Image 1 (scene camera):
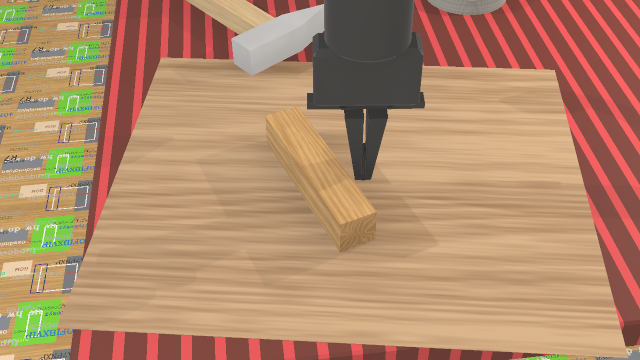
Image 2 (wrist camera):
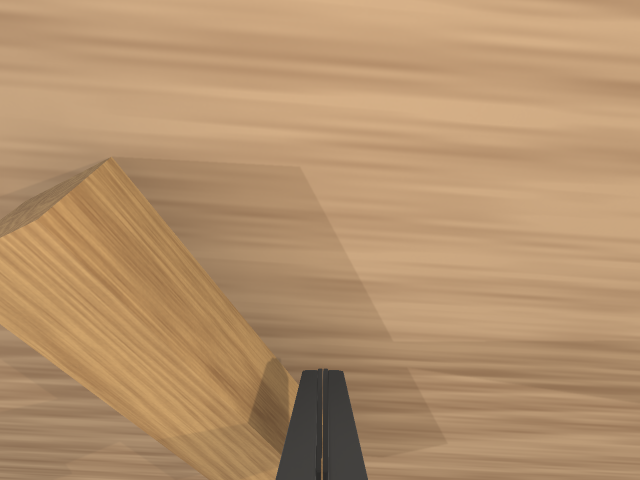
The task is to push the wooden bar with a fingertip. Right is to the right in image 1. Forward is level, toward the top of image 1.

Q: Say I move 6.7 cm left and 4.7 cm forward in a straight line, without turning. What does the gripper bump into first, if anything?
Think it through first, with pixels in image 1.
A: Path of the gripper's tip: (362, 176) to (281, 139)
Height above the table: 1.2 cm to 1.2 cm
After 1.5 cm, a finger hits the wooden bar at (337, 159).
Answer: The wooden bar
